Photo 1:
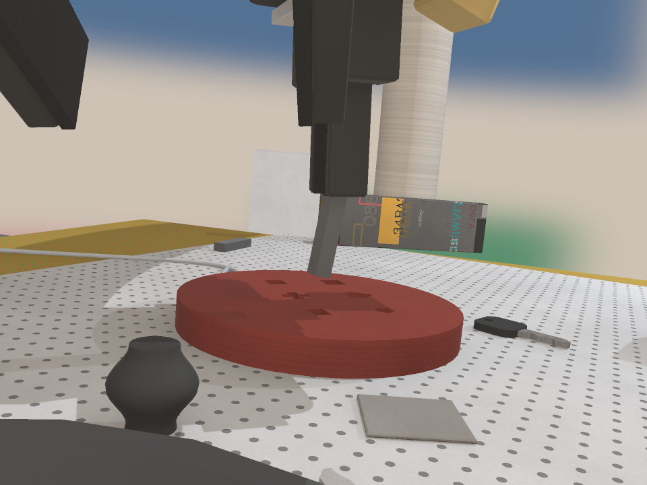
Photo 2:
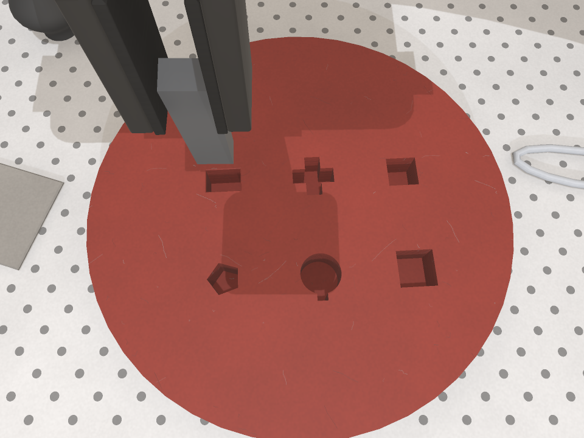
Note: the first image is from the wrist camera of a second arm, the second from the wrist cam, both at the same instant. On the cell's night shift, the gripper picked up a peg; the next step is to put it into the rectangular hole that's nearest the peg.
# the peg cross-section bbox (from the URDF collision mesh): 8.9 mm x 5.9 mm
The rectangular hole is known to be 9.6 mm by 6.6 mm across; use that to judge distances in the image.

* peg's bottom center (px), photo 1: [318, 275]
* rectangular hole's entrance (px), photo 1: [318, 311]
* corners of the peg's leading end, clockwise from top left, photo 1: [306, 271], [321, 274], [330, 278], [315, 276]
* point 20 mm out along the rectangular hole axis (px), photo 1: [323, 258]
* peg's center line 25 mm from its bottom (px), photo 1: [332, 208]
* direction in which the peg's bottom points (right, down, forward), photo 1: [-0.21, 0.98, 0.06]
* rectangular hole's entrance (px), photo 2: [223, 180]
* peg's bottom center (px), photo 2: [215, 152]
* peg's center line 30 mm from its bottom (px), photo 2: [194, 98]
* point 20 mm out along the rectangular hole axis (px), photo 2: [211, 145]
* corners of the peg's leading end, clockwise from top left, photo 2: [197, 141], [233, 141], [233, 163], [197, 164]
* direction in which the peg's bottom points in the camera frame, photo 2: [-0.04, 0.19, 0.98]
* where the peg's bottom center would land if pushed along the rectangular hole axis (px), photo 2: [223, 175]
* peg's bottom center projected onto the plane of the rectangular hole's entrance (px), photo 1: [315, 311]

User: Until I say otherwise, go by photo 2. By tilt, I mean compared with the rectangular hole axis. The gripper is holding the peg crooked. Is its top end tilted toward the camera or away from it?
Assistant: toward

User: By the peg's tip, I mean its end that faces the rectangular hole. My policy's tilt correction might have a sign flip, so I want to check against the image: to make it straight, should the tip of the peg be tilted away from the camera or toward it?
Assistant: The tip should be tilted toward the camera.

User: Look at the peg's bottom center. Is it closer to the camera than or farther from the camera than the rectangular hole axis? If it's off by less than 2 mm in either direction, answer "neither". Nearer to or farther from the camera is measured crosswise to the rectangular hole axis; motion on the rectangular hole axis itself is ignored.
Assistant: neither

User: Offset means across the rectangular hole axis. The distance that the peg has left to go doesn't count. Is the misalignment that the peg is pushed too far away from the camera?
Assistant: Yes

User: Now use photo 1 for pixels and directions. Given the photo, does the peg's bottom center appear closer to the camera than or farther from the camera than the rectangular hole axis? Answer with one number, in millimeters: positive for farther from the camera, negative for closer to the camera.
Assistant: -0.5

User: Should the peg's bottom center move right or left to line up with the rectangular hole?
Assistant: right

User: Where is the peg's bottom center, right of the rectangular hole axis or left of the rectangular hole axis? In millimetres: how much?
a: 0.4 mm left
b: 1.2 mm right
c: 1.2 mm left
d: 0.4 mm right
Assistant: c
